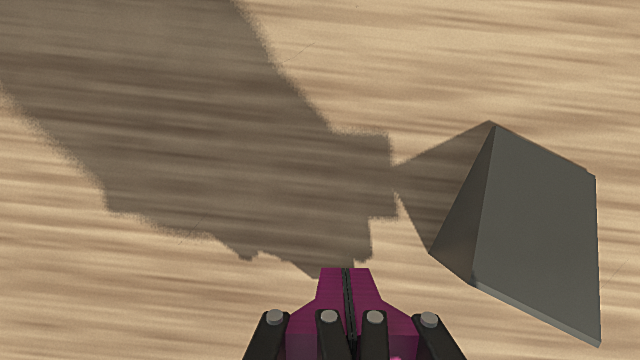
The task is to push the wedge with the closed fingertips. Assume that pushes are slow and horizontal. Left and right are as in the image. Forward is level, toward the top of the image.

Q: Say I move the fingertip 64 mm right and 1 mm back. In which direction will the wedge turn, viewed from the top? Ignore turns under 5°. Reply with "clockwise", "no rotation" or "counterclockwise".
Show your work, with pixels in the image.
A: The push goes from (344, 284) to (521, 287).
In the image, it goes mostly right.
The center of mass is at (517, 238). Projected to the push's height, it's at (512, 237).
The push's line passes below the center of mass.
Pushing right, below the center of mass, turns it counterclockwise.
Answer: counterclockwise
